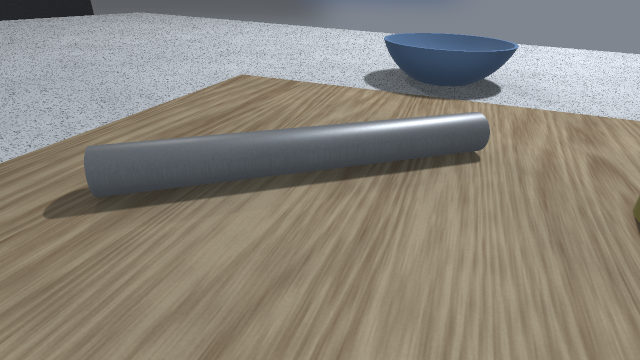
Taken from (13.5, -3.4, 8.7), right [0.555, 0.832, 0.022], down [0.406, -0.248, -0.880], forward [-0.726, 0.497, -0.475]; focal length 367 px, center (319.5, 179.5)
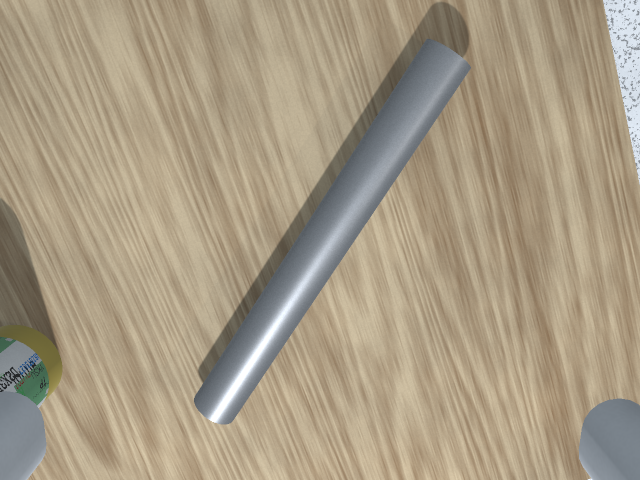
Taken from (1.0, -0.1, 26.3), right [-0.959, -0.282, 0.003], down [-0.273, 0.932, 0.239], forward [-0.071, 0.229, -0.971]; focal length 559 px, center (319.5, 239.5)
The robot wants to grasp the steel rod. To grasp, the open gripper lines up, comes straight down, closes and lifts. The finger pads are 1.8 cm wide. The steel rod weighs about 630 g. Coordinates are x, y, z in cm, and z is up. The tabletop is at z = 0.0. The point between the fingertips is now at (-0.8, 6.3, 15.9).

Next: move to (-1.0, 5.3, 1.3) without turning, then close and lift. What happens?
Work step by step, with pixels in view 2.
Open fingertips: (206, 229) and (446, 232)
Their height above the table: 1.3 cm
Way in: clear.
The fingers overlap it by 1.0 cm from their tips.
They meet a corner or a slope.
That's too steep for friction to hold.
Answer: It slips out of the fingers as they lift.

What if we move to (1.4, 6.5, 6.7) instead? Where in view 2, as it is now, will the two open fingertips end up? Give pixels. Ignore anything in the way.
(106, 274) and (406, 278)
